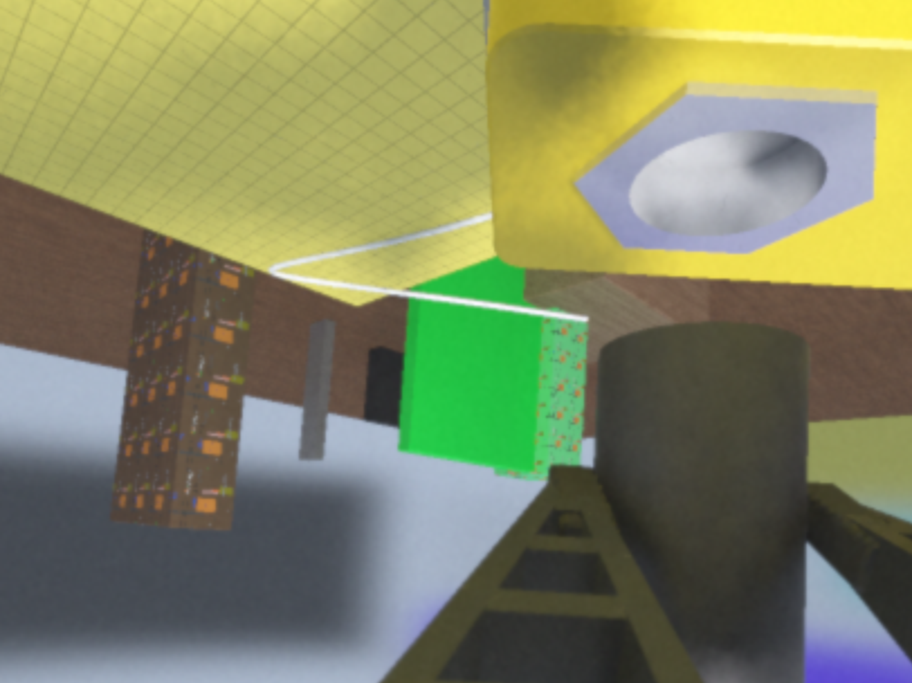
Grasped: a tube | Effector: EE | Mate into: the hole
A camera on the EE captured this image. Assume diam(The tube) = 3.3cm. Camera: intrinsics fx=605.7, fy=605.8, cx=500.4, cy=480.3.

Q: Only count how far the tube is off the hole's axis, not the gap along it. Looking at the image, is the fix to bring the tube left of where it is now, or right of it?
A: The fix is to bring it right.
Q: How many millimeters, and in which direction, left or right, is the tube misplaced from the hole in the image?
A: 3.2 mm, left
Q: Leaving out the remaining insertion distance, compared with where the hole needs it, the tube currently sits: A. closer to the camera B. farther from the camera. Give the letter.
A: A
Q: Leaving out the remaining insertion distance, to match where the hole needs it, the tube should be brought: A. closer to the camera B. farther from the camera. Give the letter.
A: B
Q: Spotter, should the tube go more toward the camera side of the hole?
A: No
